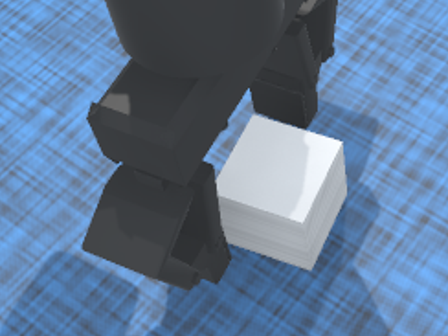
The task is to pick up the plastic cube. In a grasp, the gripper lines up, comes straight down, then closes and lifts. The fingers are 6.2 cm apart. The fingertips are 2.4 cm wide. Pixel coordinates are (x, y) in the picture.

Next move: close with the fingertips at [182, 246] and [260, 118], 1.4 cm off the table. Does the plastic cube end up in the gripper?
Yes
